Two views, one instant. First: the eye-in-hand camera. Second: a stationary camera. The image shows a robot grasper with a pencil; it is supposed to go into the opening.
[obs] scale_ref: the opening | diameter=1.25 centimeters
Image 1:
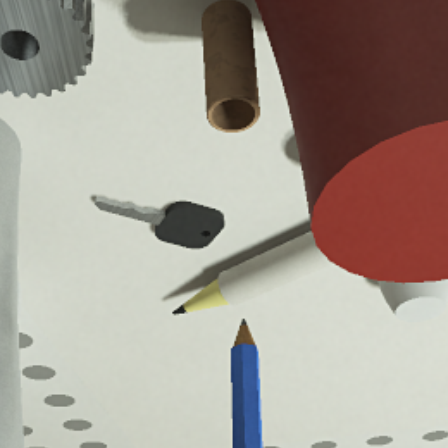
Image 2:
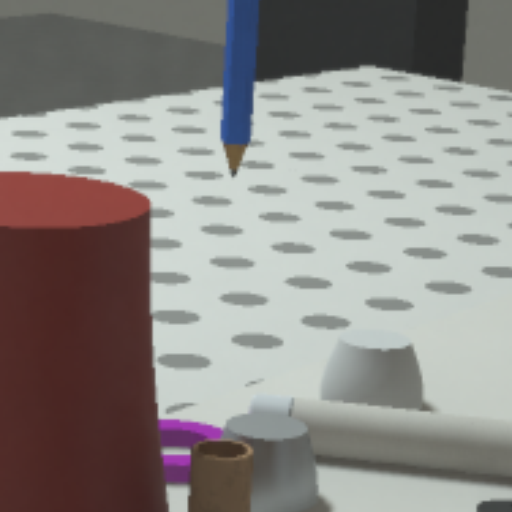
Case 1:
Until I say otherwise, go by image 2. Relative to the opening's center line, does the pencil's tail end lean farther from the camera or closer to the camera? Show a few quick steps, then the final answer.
If it were straight, the pencil would be seen about 78° from end-on
It's seen about 75° from end-on
Its tail end leans 78 - 75 = 3° closer to the camera, so its leading end points farther from the camera
Answer: closer

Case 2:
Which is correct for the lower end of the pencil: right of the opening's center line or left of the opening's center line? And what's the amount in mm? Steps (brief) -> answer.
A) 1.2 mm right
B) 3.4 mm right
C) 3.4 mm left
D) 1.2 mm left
Leading end at [233, 177], opening at [222, 449]
Gap along the axis ≈ 68.0 mm
Pushed straight in, it lands at [217, 452]
Its miss has a component of 5.1 px left
Scale that way ≈ 4.13 px/mm
Offset = 5.1 / 4.13 = 1.2 mm
Answer: D

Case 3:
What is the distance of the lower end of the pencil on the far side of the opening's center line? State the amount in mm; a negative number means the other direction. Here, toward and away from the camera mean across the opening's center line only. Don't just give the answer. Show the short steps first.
Image 2: leading end at [233, 177], opening at [222, 449]
Image 1: leading end at [243, 319], opening at [233, 115]
Let g be the gap along the axis, d the offset away from image 2's camera, and s the offset to the right in image 2
s ≈ -1.2 mm
In image 2 it looks 63.4 mm out along the axis: 0.95 g + 0.33 d = 63.4
In image 1 it looks -1.1 mm across the axis (right is positive): 0.68 d - 0.73 s = -1.1
Solving: g = 67.7 mm, d = -2.9 mm
Answer: -2.9

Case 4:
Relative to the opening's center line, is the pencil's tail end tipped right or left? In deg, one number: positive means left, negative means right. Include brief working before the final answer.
Leading end at [233, 177]
30 mm back along its center line: [240, 51]
If it were straight, that would be at [240, 50]
The difference has a component of 0.0 px left
At about 4.33 px/mm, that's 0.0 / 4.33 = 0.0 mm
Its tail end leans asin(0.0 / 30) = 0° that way
Answer: 0
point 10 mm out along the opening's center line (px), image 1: [235, 142]
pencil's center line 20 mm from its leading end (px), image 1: [246, 392]
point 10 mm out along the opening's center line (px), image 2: [224, 409]
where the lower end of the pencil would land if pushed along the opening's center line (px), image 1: [229, 108]

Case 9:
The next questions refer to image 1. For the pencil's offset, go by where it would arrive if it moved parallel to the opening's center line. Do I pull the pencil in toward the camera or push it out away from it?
Push it out away from the camera, 2.9 mm.

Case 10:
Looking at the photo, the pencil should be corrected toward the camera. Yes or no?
No
